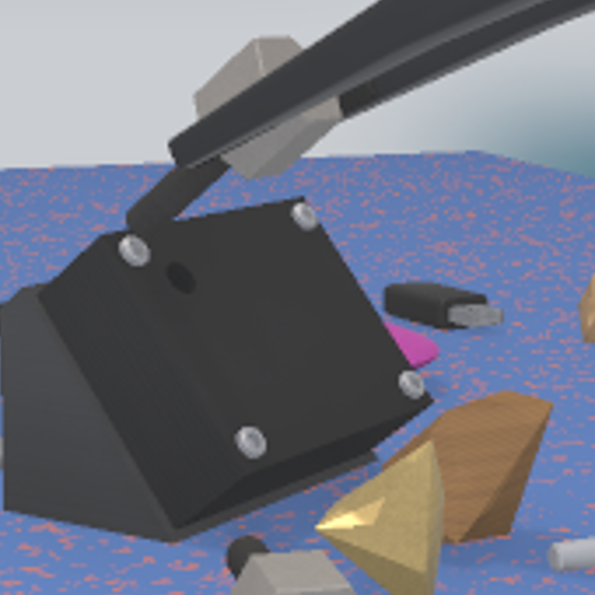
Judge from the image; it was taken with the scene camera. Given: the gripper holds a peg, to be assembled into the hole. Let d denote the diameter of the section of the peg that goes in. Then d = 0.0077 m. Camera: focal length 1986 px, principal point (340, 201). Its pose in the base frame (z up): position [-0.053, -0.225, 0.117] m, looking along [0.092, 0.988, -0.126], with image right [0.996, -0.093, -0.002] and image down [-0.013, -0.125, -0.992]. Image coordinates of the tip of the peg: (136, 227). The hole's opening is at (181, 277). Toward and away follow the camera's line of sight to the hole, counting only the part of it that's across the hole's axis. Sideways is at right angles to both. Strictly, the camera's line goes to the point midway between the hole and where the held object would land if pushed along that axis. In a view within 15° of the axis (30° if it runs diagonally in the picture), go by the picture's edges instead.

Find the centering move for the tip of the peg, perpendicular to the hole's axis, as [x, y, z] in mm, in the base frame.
[10.7, 1.7, -9.2]

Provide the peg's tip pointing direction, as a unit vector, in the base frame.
[-0.62, 0.48, -0.62]

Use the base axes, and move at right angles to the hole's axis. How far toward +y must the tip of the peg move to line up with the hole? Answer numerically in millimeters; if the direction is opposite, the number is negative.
1.7

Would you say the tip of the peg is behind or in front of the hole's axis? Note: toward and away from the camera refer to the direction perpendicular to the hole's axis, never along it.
In front

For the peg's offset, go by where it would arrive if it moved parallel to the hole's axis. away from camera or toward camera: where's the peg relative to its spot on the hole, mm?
toward camera, 3.8 mm

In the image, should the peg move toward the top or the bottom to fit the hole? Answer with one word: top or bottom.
bottom

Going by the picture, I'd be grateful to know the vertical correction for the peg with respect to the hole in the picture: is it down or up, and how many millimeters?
Down, 13.7 mm

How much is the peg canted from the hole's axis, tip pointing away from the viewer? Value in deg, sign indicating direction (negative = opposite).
0

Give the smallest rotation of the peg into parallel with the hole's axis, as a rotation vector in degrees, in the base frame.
[0, 0, 0]

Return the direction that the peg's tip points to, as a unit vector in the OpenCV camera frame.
[-0.66, 0.57, 0.50]

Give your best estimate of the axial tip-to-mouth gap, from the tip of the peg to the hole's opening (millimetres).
2.8

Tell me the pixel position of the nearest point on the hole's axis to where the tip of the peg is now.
(189, 270)

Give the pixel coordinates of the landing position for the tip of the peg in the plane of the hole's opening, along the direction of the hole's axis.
(128, 235)

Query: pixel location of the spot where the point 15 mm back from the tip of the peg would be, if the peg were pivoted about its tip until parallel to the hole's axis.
(182, 185)

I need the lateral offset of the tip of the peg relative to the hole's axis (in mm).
14.2
